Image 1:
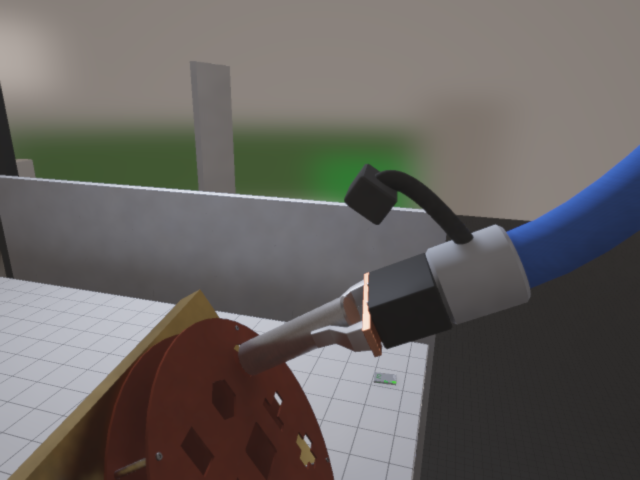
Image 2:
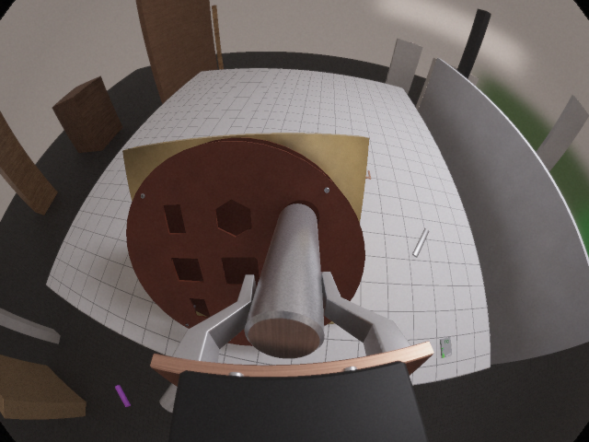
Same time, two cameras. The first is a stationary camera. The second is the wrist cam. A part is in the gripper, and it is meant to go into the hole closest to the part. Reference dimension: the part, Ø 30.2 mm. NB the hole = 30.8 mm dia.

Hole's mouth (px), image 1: (244, 360)
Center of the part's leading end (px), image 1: (248, 359)
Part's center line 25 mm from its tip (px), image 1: (270, 349)
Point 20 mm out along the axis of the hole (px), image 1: (262, 351)
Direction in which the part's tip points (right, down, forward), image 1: [-0.82, 0.44, 0.36]
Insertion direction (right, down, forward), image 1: [-0.85, 0.45, 0.25]
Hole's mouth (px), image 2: (300, 218)
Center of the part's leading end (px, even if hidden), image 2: (297, 221)
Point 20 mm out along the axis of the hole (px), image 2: (302, 229)
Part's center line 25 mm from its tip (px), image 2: (295, 236)
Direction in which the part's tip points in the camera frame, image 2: [0.06, -0.40, 0.91]
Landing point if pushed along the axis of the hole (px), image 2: (297, 218)
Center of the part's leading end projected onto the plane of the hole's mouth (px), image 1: (243, 361)
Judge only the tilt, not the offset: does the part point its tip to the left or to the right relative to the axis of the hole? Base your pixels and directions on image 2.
Right
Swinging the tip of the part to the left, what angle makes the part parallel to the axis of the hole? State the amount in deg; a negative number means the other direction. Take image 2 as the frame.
6
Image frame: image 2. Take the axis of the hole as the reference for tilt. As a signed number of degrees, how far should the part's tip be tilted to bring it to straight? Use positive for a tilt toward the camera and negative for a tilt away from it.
+3°
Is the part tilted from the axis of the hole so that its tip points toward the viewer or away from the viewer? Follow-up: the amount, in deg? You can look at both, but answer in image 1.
7° away
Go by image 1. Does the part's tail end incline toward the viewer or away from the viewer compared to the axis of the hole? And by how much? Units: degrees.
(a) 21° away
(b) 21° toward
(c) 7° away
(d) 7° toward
d
